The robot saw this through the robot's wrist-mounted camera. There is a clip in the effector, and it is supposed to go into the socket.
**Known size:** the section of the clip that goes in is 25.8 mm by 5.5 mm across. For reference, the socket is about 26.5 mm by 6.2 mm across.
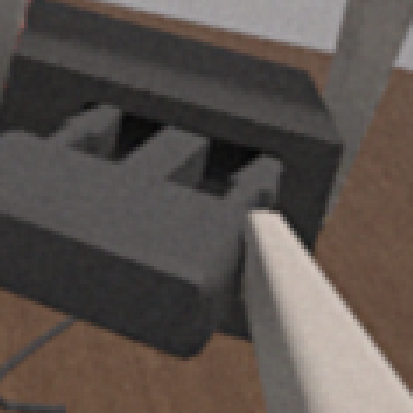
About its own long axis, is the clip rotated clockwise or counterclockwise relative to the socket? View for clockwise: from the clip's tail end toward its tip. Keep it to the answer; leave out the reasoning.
Counterclockwise
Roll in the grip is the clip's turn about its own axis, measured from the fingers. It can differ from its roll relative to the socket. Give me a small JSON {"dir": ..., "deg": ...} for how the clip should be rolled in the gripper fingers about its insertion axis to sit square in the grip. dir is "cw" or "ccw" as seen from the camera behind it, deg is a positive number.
{"dir": "ccw", "deg": 9}
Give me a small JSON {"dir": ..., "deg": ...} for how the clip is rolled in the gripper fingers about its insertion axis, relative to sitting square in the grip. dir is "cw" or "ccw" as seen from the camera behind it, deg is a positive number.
{"dir": "cw", "deg": 9}
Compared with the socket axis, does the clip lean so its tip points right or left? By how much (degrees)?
Right, 17°
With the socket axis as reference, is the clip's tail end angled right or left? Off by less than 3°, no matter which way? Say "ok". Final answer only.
Left
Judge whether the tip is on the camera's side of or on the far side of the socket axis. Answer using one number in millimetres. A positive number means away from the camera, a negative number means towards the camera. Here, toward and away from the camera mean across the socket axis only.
-1.8
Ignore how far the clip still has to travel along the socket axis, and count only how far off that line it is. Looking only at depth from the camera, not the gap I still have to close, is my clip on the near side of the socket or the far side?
It's on the near side.
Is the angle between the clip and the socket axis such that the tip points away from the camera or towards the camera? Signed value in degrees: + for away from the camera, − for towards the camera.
8
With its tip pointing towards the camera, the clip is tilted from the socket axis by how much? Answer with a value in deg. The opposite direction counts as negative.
-8
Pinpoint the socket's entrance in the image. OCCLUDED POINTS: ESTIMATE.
(178, 150)
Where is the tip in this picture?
(185, 153)
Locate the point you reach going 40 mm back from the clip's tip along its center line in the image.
(72, 248)
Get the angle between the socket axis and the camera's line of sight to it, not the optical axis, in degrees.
19°
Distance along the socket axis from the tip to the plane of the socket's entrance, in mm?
6.3 mm
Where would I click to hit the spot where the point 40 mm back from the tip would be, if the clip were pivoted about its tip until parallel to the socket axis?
(208, 301)
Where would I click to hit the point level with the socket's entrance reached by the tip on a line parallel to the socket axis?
(182, 136)
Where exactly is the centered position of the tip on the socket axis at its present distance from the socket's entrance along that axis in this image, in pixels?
(181, 168)
